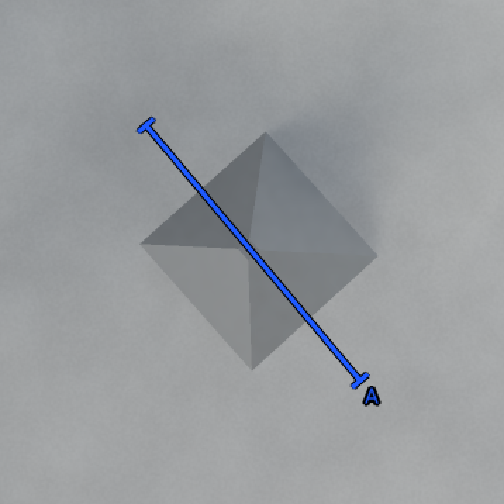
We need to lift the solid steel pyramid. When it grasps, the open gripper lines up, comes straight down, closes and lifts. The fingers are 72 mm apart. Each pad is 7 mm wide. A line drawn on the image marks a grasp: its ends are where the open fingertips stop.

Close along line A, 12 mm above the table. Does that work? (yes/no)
no
